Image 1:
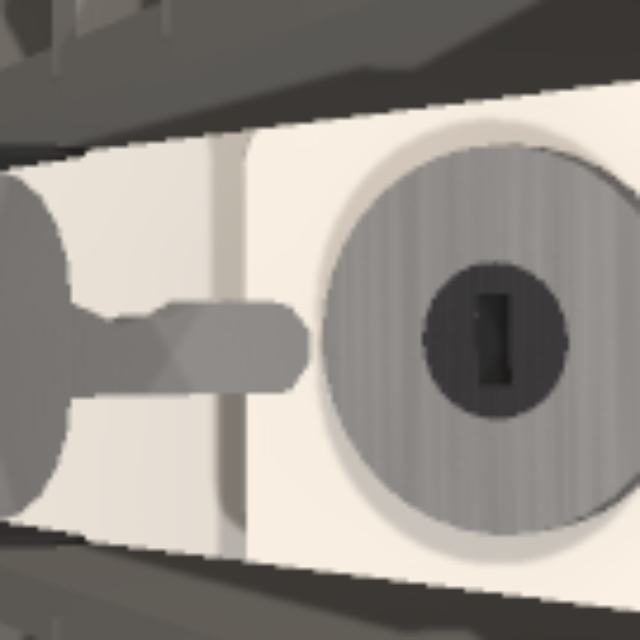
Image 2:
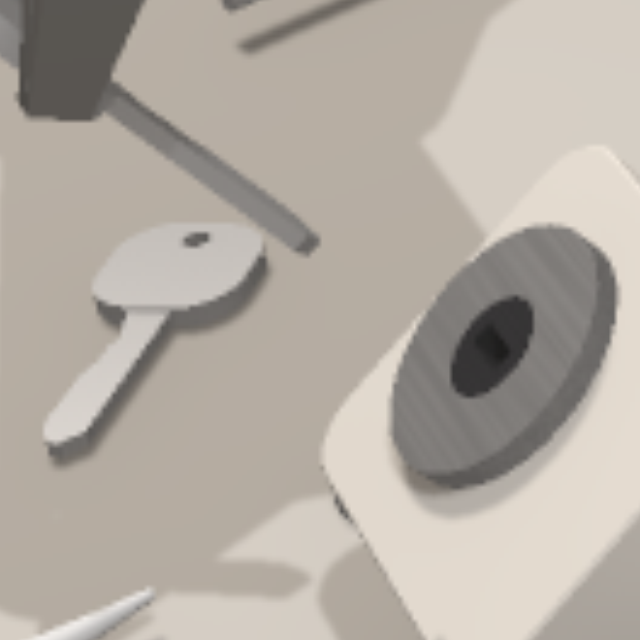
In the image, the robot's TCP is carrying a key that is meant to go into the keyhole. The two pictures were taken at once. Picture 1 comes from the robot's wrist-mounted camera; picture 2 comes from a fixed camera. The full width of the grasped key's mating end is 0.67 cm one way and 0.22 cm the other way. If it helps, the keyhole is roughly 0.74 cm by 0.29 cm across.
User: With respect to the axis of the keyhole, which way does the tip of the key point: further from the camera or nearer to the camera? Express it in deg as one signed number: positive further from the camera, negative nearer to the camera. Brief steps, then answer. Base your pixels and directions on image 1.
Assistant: If it were straight, the key would be seen about 30° from end-on
It's seen about 31° from end-on
Its rear end leans 31 - 30 = 1° further from the camera, so its tip points nearer to the camera
Final answer: -1
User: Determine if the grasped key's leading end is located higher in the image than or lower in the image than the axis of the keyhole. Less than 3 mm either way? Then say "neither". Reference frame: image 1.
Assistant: neither
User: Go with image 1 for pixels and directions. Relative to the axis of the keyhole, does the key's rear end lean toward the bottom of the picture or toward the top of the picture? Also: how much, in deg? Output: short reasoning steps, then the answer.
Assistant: Tip at (298, 346)
30 mm back along its center line: (61, 346)
If it were straight, that would be at (64, 364)
The difference has a component of 18.1 px toward the top of the picture
At about 15.27 px/mm, that's 18.1 / 15.27 = 1.2 mm
Its rear end leans asin(1.2 / 30) = 2° that way, so its tip points toward the bottom of the picture
Final answer: 2° up
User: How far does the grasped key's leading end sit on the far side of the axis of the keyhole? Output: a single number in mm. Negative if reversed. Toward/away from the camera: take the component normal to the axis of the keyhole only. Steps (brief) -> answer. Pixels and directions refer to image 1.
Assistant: Image 1: tip at (298, 346), keyhole at (494, 340)
Image 2: tip at (311, 245), keyhole at (492, 346)
Let g be the gap along the axis, d the offset away from image 1's camera, and s the offset downward in image 1
s ≈ -0.8 mm
In image 1 it looks 14.1 mm out along the axis: 0.44 g + 0.9 d = 14.1
In image 2 it looks 22.3 mm out along the axis: 0.84 g + 0.05 d - 0.54 s = 22.3
Solving: g = 25.9 mm, d = 3.0 mm
Final answer: 3.0
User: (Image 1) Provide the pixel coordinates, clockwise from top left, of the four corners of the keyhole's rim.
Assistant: (477, 294), (510, 294), (511, 386), (478, 386)
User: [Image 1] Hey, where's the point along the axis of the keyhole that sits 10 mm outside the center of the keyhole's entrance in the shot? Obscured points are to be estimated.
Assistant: (435, 345)
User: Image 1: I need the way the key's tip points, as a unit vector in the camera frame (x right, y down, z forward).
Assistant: [0.65, 0.00, 0.76]
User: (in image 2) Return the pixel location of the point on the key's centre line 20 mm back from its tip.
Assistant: (178, 146)
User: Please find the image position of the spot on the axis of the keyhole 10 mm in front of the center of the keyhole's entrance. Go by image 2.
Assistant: (431, 301)
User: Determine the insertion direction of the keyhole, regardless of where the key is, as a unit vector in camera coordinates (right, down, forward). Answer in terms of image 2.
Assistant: [0.64, 0.60, 0.48]
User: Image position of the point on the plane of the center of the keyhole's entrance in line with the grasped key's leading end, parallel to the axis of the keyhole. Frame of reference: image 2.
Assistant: (473, 364)
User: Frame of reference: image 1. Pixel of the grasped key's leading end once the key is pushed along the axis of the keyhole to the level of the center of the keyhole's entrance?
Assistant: (461, 333)
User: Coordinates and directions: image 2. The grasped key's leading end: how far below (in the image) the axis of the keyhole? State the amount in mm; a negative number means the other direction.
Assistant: 2.8
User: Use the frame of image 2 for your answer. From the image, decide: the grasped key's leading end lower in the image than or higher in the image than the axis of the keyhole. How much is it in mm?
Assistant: 2.8 mm lower
